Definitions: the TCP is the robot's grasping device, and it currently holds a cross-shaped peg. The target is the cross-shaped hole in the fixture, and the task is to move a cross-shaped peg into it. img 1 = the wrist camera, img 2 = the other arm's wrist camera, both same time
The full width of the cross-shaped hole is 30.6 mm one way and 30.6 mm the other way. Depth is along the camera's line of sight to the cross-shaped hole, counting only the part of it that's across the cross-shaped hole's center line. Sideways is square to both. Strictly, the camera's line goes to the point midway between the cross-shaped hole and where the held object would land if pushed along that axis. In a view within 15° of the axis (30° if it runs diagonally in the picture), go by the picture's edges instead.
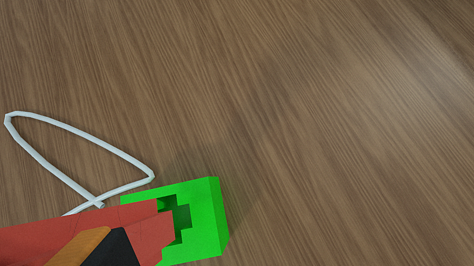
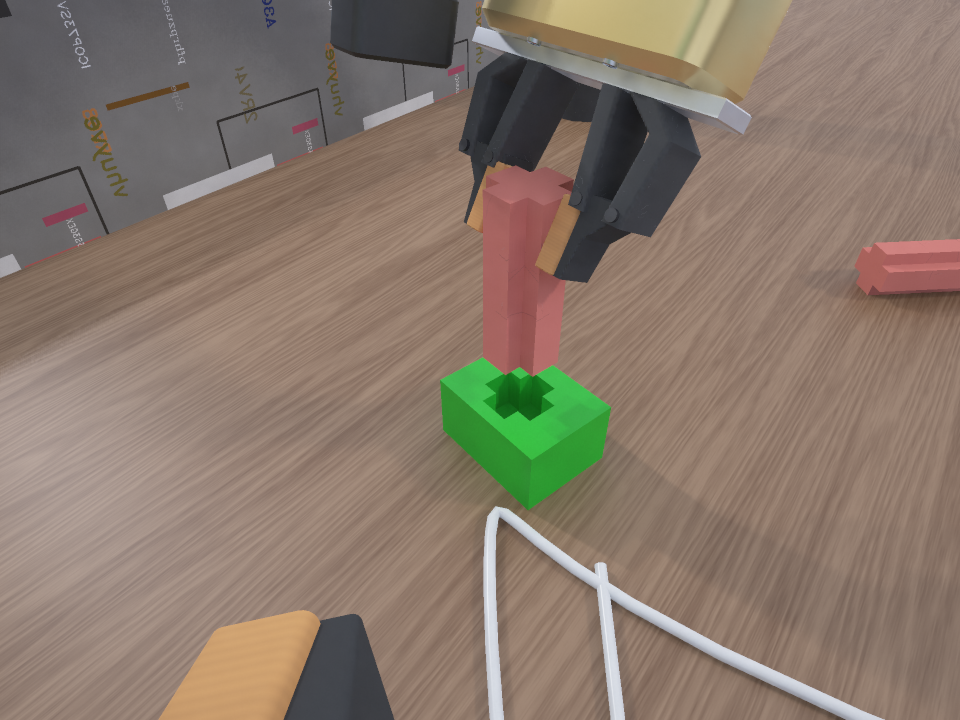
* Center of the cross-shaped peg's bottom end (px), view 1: [146, 230]
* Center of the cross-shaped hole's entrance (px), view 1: [168, 220]
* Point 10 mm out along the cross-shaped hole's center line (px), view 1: [160, 223]
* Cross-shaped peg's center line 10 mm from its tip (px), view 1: [134, 235]
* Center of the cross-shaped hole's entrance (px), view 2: [519, 394]
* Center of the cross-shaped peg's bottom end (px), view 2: [520, 351]
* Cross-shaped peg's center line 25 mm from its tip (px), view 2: [523, 303]
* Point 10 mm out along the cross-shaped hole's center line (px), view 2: [519, 378]
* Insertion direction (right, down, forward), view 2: [0.01, 0.76, 0.65]
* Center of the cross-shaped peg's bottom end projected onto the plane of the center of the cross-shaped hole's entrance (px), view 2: [518, 394]
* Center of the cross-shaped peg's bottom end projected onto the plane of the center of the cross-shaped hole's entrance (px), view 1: [168, 220]
